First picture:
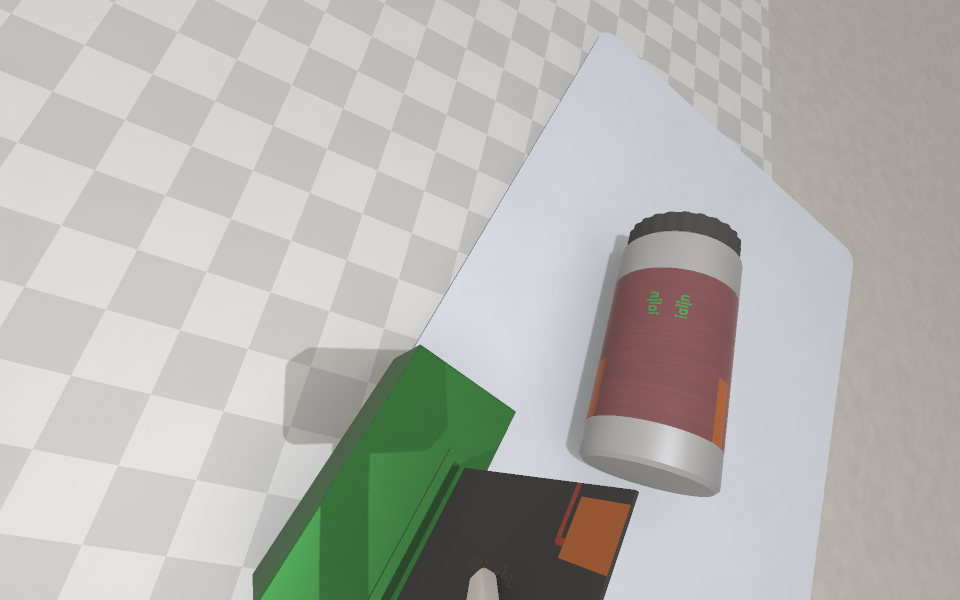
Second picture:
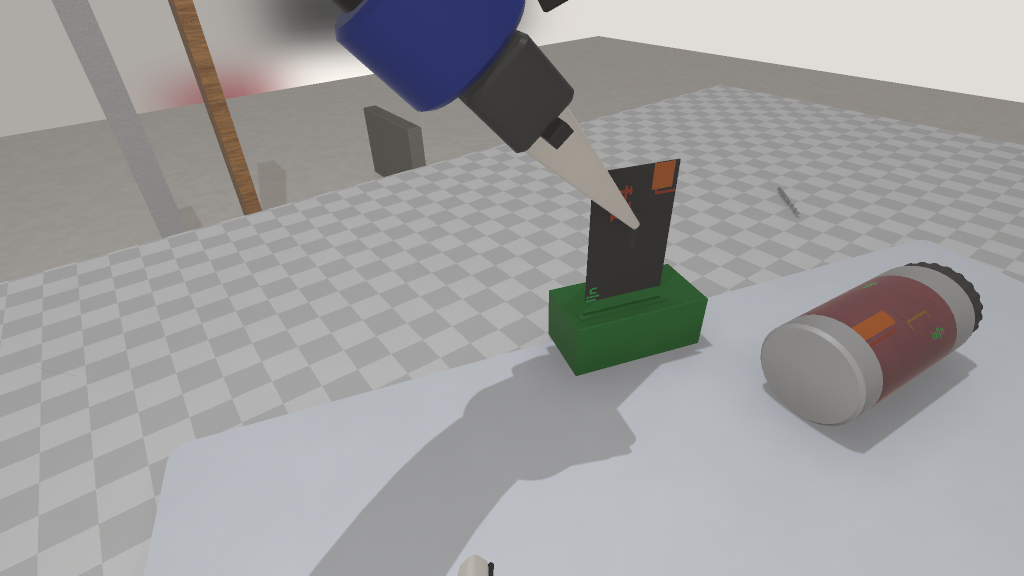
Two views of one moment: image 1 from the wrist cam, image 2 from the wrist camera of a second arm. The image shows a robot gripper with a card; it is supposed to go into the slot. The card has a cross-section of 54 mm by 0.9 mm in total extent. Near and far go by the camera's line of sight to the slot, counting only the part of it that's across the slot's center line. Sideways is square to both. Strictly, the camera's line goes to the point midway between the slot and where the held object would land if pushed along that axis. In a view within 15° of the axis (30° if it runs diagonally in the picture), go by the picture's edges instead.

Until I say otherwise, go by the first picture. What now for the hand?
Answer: It's lined up and straight, so slide it straight in.
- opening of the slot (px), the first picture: (417, 540)
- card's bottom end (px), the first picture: (425, 545)
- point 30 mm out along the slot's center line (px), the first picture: (449, 559)
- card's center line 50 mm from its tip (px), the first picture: (493, 586)
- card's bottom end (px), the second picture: (623, 293)
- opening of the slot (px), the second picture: (621, 305)
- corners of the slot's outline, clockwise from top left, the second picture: (581, 313), (658, 294), (660, 297), (583, 315)
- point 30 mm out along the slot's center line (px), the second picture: (626, 266)
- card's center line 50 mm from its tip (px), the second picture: (631, 224)
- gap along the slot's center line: 8.9 mm
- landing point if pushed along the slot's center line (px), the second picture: (621, 305)
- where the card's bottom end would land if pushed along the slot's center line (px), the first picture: (417, 540)
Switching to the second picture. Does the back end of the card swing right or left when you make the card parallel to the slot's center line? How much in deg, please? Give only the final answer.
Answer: 0°
